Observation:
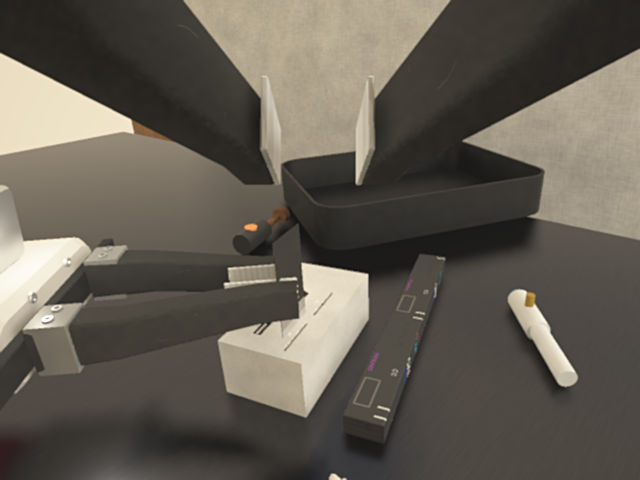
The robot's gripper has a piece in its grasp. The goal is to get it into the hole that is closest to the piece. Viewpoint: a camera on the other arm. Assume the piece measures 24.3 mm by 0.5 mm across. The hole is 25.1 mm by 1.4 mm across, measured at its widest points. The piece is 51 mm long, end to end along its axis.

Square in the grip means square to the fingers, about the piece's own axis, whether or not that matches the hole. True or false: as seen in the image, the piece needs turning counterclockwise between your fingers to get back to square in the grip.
True
